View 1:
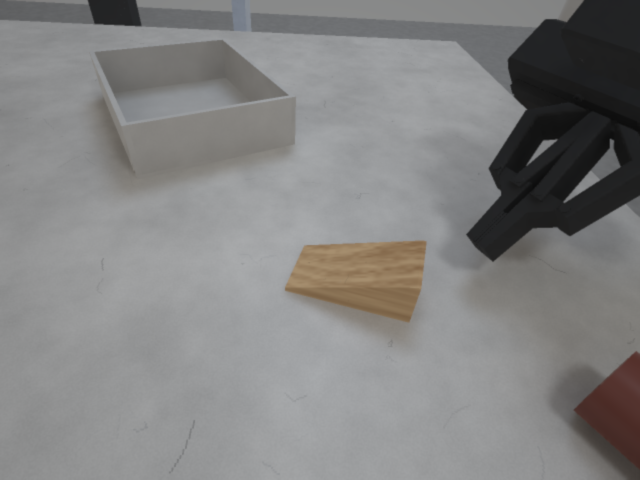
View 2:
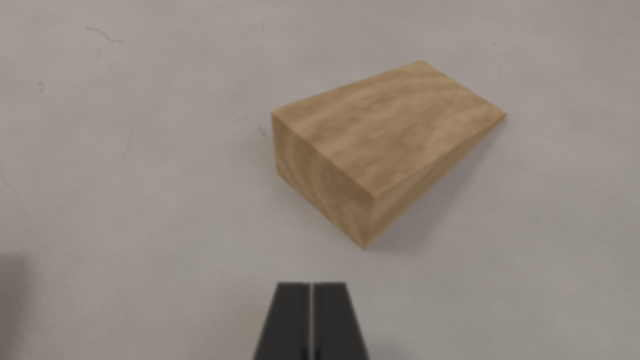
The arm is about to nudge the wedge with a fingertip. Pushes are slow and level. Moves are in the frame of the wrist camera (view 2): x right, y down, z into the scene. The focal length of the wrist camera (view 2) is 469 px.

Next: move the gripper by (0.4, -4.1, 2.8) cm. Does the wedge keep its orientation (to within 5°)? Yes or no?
No
